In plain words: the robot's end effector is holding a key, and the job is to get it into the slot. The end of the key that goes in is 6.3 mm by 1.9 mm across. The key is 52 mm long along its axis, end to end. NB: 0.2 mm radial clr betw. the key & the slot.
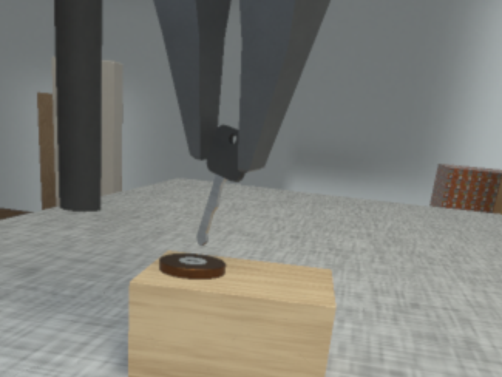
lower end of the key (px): (200, 245)
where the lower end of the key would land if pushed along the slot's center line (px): (199, 259)
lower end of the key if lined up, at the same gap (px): (193, 246)
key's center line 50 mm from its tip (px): (236, 134)
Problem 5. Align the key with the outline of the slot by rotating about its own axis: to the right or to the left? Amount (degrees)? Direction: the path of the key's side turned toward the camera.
Unclear from this view: probably between 6° left and 46° right. I'd look again from closer, or from another side.
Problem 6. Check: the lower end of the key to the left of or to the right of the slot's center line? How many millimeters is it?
right, 3.0 mm
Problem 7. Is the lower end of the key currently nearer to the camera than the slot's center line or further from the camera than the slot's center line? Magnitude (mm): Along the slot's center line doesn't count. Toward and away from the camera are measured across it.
Can't tell exactly from this view: probably between 4.0 mm nearer and 8.0 mm further. A closer look or another angle would help.
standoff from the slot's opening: 6.8 mm
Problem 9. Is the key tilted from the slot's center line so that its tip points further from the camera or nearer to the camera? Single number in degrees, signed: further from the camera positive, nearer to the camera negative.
3
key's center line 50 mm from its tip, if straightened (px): (208, 127)
